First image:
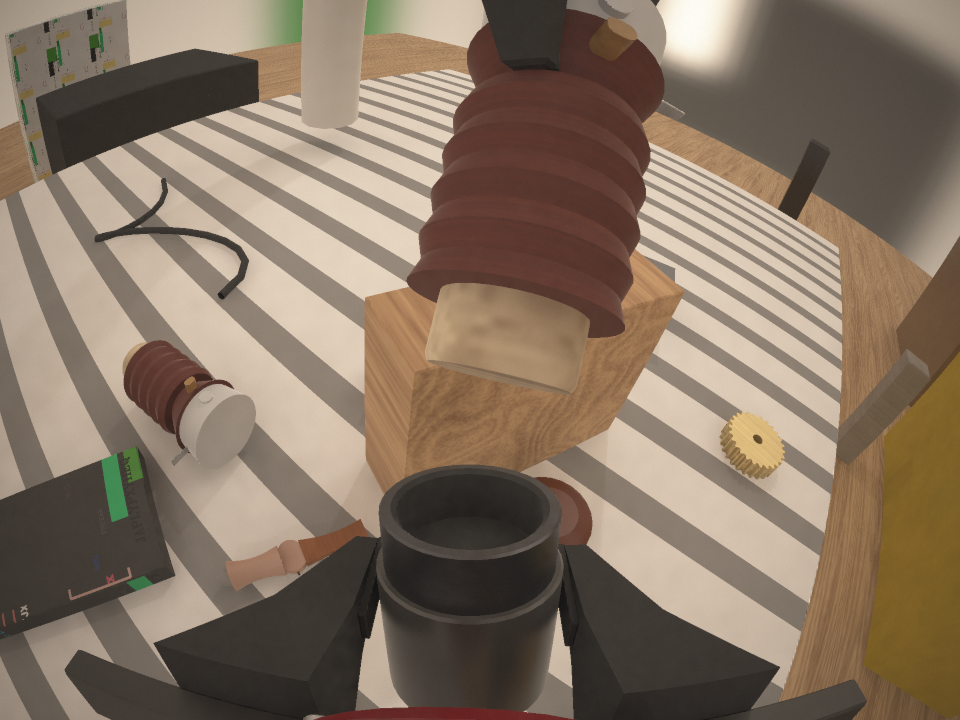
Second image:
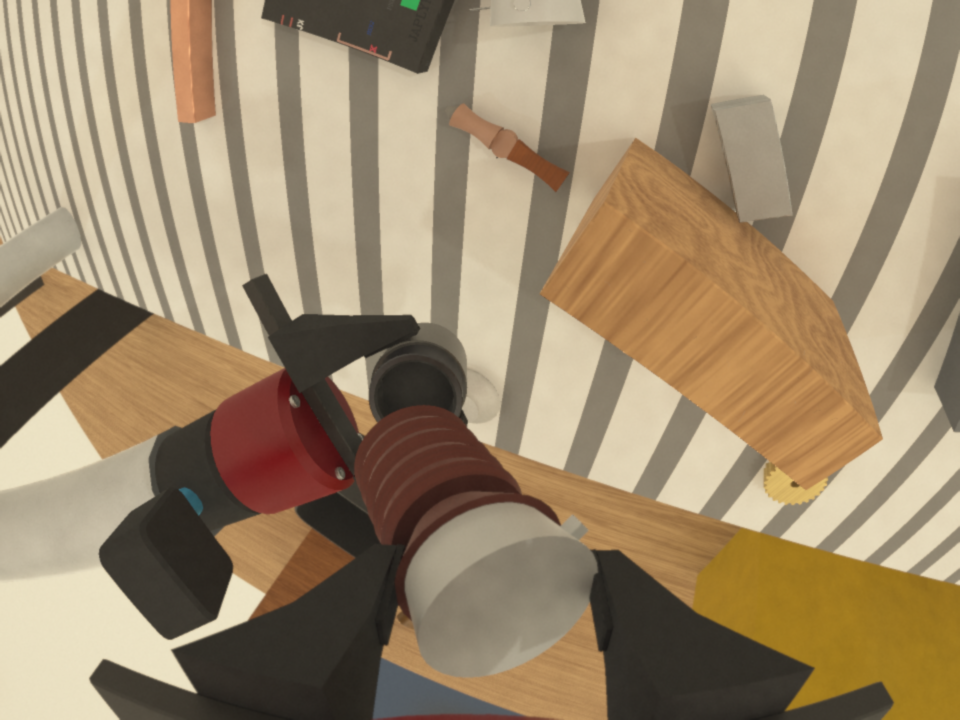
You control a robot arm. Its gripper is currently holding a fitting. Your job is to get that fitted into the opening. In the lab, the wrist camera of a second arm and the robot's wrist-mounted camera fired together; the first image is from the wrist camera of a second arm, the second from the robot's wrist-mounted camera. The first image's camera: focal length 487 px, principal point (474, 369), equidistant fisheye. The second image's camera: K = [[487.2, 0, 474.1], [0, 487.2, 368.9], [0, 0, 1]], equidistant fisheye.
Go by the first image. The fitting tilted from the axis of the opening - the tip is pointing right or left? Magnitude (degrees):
12.1 degrees left
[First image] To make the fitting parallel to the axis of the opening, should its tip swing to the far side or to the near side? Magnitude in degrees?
19.2 degrees to the far side
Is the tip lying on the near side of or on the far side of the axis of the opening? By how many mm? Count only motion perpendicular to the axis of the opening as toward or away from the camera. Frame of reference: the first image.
3.0 mm to the near side
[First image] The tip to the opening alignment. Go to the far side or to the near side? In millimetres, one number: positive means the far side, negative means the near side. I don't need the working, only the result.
3.0
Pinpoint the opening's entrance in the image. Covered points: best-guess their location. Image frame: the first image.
(470, 503)
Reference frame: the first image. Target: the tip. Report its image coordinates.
(499, 377)
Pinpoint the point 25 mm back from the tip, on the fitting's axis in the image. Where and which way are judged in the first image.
(532, 230)
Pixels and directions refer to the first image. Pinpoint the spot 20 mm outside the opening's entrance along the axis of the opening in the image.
(471, 398)
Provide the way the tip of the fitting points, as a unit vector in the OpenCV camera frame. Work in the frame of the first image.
[-0.23, 0.97, -0.07]
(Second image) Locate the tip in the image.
(405, 444)
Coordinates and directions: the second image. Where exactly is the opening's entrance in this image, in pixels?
(415, 400)
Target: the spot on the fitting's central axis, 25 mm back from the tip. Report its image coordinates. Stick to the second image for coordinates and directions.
(431, 488)
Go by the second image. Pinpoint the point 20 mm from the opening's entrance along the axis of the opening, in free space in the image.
(408, 422)
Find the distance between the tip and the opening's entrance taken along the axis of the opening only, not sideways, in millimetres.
24.6
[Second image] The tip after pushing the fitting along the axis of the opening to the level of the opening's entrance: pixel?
(413, 414)
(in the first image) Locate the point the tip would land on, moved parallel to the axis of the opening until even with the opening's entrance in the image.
(494, 512)
